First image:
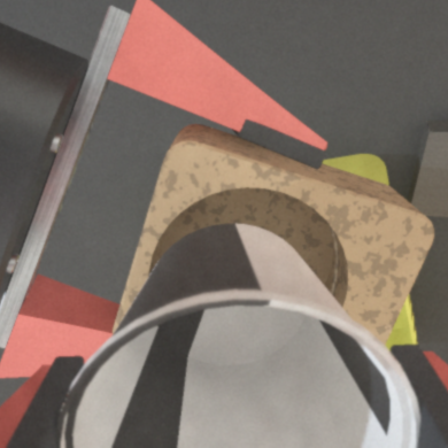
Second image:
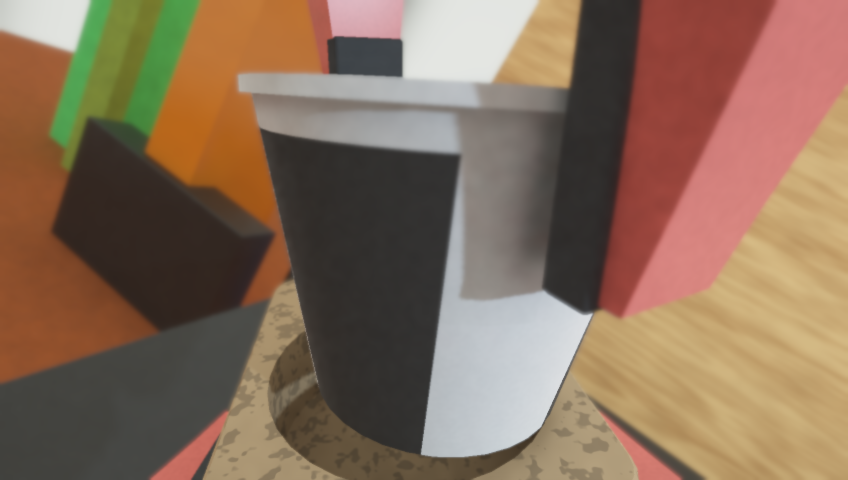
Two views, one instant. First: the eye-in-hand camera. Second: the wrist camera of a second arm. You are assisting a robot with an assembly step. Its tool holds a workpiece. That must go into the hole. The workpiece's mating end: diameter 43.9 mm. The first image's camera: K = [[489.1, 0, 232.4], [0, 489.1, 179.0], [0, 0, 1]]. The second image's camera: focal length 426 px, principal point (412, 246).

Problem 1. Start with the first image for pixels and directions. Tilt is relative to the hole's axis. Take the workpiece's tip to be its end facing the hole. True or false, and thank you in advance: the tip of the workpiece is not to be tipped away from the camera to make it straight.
False
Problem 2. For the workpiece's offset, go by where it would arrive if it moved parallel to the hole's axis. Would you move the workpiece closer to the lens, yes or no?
Yes
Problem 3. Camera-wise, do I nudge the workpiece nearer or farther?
nearer
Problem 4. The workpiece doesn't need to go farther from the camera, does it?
No, it doesn't.
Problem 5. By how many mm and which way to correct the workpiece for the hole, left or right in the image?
5.2 mm right
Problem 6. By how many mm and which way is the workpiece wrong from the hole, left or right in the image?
5.2 mm left
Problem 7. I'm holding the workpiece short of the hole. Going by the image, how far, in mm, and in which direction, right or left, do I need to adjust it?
5.2 mm, right
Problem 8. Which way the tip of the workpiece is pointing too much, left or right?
It points too much to the left.
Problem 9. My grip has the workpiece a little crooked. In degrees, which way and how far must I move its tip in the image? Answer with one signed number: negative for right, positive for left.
-2°
